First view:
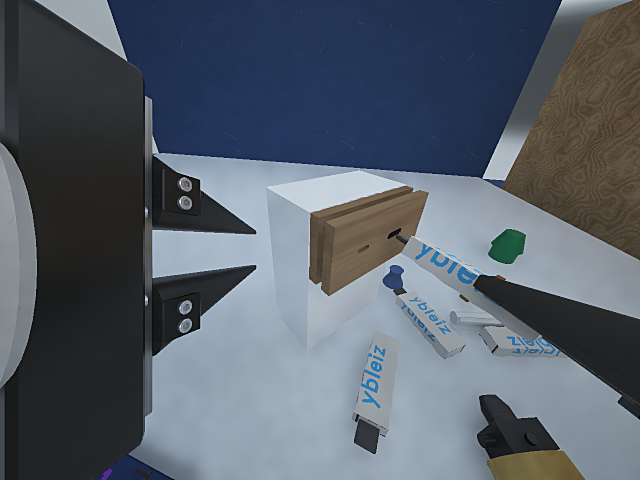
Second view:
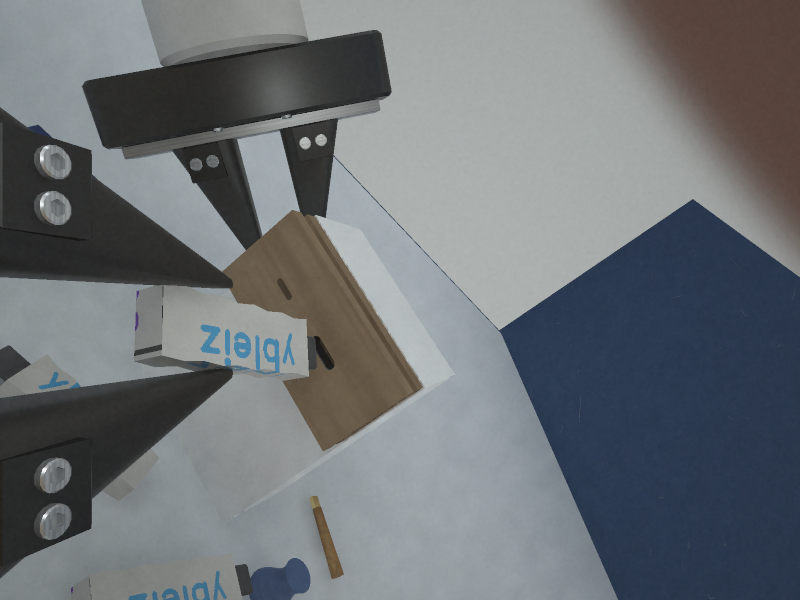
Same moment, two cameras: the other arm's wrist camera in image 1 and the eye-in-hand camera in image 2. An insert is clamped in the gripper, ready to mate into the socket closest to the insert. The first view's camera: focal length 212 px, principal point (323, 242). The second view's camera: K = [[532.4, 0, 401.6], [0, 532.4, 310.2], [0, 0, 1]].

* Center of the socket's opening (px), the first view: (394, 233)
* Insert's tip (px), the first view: (401, 238)
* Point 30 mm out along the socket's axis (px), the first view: (440, 255)
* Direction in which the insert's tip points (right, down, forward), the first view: [-0.47, -0.48, 0.74]
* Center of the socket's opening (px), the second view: (322, 352)
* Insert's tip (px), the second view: (313, 353)
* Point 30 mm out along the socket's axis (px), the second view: (278, 359)
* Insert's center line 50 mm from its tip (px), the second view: (214, 334)
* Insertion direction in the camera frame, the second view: [0.35, 0.00, 0.94]
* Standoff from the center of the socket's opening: 5.7 mm
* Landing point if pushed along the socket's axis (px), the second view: (321, 352)
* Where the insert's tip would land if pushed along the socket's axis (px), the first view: (394, 234)
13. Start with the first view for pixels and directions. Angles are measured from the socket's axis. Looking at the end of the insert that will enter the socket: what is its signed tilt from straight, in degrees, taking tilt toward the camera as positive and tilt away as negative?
-11.3°
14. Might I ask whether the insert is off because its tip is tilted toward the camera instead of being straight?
No
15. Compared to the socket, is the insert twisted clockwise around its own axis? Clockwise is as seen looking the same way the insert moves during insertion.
Yes
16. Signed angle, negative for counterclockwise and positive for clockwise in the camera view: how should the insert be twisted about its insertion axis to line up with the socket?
-24.1°
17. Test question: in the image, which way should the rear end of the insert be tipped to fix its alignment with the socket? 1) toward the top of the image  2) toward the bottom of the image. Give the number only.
1
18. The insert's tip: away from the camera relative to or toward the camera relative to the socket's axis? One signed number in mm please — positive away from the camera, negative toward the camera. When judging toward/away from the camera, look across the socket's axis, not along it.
-0.2
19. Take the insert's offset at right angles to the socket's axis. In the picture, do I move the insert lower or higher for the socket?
Move it higher in the picture.
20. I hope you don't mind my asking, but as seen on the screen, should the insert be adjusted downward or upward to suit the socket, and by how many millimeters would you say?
Upward, 0.7 mm
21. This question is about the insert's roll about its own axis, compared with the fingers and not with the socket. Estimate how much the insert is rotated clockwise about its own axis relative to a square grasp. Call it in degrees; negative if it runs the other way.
-11.1
